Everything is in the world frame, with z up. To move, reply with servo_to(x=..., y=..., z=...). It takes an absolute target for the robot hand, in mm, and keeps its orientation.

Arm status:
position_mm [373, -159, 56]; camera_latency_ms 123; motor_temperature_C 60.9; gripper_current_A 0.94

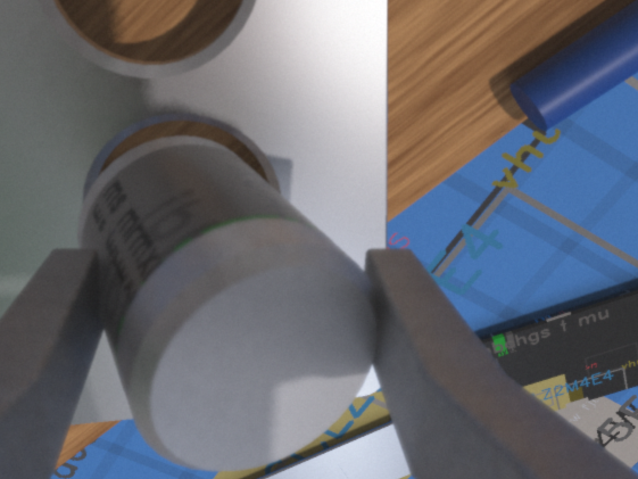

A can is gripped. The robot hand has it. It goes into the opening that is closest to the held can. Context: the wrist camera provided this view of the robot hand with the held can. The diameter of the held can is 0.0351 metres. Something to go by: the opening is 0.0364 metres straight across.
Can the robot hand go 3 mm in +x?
servo_to(x=376, y=-159, z=56)
